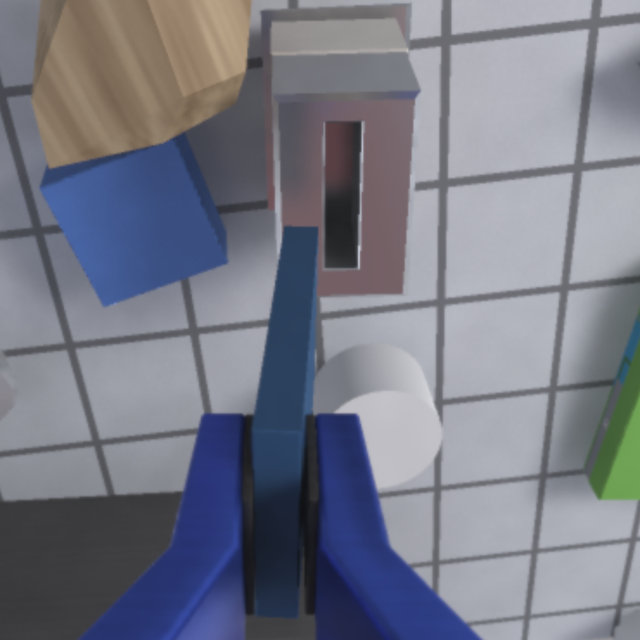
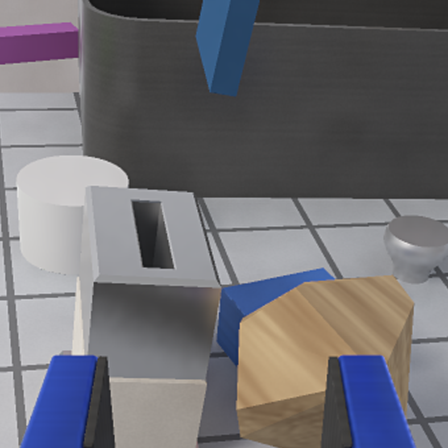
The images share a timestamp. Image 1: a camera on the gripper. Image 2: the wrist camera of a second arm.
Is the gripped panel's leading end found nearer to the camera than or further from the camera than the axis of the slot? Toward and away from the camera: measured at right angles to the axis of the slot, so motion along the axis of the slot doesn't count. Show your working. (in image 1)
Image 1: tip at [300, 308], slot at [342, 199]
Image 2: tip at [214, 65], slot at [152, 232]
Let g be the gap along the axis, d the offset away from image 1's camera, and s the offset to the right in image 1
s ≈ -10.5 mm
In image 1 it looks 18.5 mm out along the axis: 0.4 g + 0.92 d + 0.06 s = 18.5
In image 2 it looks 40.9 mm out along the axis: 0.87 g + 0.47 d - 0.11 s = 40.9
Solving: g = 45.0 mm, d = 1.2 mm
Answer: further
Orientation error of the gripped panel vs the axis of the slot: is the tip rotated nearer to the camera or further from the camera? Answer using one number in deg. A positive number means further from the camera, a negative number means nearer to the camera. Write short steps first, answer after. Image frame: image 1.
If it were straight, the gripped panel would be seen about 30° from end-on
It's seen about 28° from end-on
Its back end leans 30 - 28 = 2° nearer to the camera, so its tip points further from the camera
Answer: 2
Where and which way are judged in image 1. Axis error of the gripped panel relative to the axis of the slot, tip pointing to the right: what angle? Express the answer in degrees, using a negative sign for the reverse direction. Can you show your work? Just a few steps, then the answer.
Tip at [300, 308]
50 mm back along its center line: [283, 469]
If it were straight, that would be at [306, 479]
The difference has a component of 21.4 px to the left
At about 6.86 px/mm, that's 21.4 / 6.86 = 3.1 mm
Its back end leans asin(3.1 / 50) = 4° that way, so its tip points to the right
Answer: 4
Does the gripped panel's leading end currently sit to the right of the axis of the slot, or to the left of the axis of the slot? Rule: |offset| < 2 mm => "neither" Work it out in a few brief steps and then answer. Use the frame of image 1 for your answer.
Tip at [300, 308], slot at [342, 199]
Gap along the axis ≈ 44.8 mm
Pushed straight in, it lands at [296, 209]
Its miss has a component of 46.2 px to the left
Scale that way ≈ 4.41 px/mm
Offset = 46.2 / 4.41 = 10.5 mm
Answer: left
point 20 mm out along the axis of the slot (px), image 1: [347, 238]
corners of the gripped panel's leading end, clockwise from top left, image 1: [284, 225], [318, 226], [314, 382], [283, 381]
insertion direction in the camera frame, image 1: [0.00, -0.62, 0.79]
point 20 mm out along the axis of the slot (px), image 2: [160, 162]
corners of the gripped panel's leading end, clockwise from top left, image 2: [195, 37], [219, 41], [236, 97], [209, 92]
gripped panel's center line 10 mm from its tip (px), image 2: [224, 24]
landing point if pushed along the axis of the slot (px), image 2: [190, 230]
